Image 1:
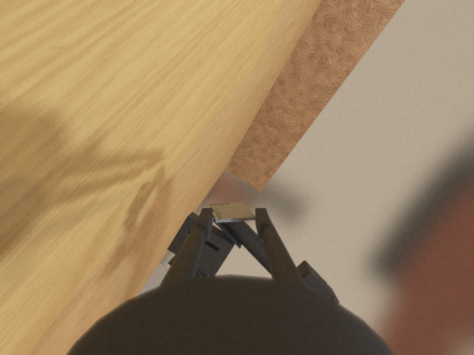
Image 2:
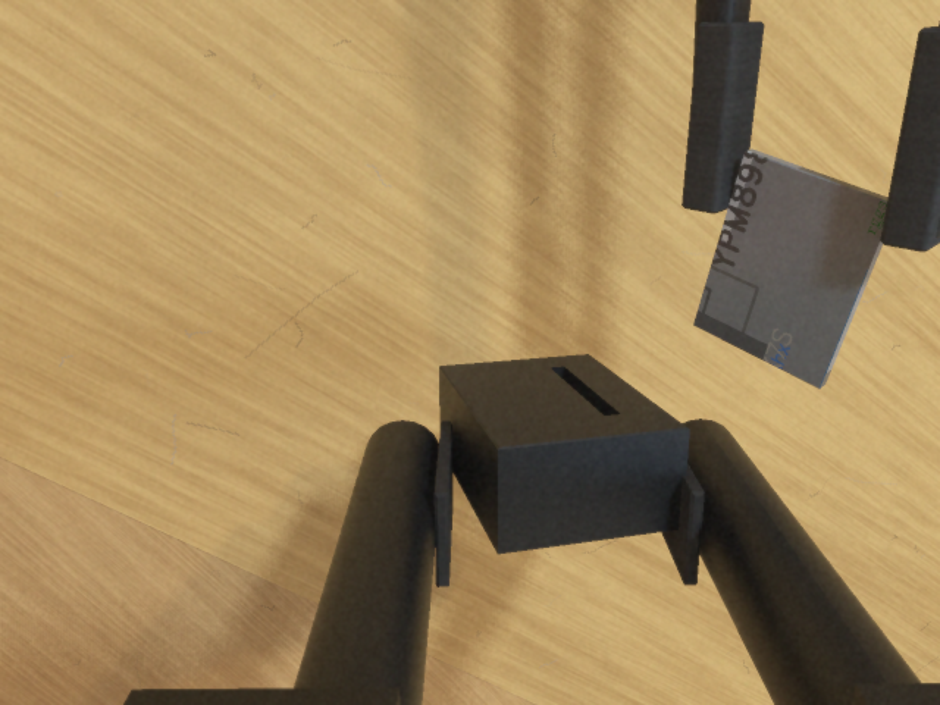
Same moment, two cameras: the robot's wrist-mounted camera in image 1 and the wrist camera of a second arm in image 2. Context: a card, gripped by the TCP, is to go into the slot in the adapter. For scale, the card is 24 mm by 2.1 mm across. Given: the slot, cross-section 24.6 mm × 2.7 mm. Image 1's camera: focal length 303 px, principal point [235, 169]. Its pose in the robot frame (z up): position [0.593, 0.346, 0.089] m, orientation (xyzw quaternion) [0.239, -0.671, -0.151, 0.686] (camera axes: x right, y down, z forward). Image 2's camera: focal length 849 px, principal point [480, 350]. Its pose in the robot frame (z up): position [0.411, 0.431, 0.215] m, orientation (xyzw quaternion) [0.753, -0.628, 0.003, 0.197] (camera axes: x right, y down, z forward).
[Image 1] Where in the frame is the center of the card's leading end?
[226, 204]
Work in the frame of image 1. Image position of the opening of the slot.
[203, 240]
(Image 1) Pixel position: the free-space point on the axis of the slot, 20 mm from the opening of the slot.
[197, 249]
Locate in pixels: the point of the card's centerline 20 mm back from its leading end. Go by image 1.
[232, 213]
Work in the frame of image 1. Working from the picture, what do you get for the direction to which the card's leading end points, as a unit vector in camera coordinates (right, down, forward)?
[-0.20, -0.16, 0.97]
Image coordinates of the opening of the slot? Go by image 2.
[582, 389]
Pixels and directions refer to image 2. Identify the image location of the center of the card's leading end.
[756, 354]
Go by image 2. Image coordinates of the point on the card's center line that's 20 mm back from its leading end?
[793, 247]
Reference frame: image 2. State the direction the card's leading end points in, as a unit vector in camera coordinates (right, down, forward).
[-0.12, 0.84, 0.53]
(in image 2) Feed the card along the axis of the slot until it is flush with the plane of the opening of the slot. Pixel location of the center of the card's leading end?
[754, 373]
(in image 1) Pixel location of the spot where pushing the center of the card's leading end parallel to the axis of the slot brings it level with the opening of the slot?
[227, 203]
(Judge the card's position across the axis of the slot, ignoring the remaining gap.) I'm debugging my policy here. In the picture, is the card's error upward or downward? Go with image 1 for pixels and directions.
Upward
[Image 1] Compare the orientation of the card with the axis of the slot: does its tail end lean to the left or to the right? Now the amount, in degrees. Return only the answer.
16° right
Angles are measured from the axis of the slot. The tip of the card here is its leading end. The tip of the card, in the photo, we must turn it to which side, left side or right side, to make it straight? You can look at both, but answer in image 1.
right
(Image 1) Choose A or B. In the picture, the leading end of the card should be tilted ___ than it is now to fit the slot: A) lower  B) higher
A
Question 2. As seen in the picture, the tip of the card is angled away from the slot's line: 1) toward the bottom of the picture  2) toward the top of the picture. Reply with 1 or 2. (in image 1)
2
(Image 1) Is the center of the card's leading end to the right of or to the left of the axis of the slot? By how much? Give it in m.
0.0165 m right
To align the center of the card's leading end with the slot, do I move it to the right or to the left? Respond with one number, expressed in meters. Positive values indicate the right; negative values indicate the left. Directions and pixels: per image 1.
-0.0165
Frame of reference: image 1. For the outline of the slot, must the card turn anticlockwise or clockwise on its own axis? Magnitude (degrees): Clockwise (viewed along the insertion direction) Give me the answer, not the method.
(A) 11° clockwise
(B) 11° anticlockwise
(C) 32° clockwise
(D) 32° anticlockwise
C
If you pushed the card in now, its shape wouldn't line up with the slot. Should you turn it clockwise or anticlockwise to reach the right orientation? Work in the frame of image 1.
Turn it clockwise.
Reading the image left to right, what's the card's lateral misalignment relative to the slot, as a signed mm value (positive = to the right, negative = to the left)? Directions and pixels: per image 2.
+27.6 mm
